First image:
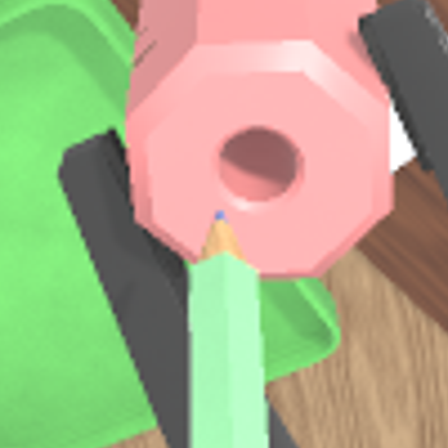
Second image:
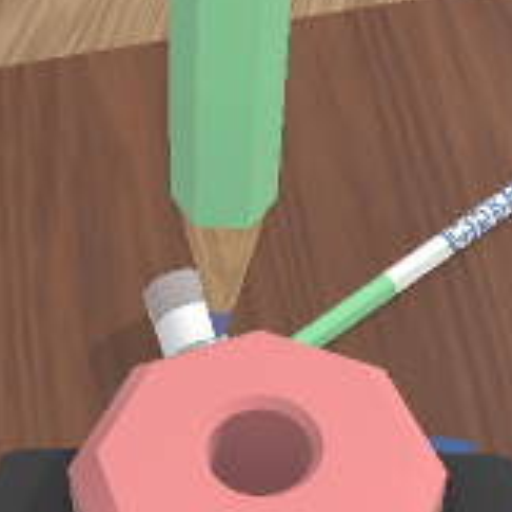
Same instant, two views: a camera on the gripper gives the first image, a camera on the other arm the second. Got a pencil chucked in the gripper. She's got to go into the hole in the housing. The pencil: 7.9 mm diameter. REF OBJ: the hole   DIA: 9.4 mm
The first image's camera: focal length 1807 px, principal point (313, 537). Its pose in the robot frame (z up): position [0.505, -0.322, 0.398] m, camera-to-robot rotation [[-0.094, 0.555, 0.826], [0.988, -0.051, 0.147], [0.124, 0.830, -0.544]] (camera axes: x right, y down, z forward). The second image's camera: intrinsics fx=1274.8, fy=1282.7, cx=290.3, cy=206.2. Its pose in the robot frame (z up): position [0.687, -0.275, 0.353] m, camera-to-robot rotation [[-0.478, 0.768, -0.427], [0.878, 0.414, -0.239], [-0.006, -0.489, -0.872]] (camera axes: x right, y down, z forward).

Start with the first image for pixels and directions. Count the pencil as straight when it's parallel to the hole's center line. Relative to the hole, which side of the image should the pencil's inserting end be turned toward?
Right
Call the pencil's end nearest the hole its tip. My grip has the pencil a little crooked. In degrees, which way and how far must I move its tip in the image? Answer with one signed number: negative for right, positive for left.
-2°
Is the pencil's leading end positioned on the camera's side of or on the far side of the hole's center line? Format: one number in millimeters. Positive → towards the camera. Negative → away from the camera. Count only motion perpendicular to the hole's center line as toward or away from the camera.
0
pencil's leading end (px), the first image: (219, 212)
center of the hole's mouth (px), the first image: (257, 169)
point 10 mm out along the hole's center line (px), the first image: (257, 211)
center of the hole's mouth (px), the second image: (259, 444)
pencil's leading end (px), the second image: (219, 334)
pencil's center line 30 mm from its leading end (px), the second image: (228, 33)
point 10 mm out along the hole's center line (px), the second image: (260, 368)
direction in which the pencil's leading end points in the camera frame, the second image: [-0.06, 0.73, 0.68]
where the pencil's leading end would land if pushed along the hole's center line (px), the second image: (220, 423)
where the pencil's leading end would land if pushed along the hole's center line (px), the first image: (221, 164)
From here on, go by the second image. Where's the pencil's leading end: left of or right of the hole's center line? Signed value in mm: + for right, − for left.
-3
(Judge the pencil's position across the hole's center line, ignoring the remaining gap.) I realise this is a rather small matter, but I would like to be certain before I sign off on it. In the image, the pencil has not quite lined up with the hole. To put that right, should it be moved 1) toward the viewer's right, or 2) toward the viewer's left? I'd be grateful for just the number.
1
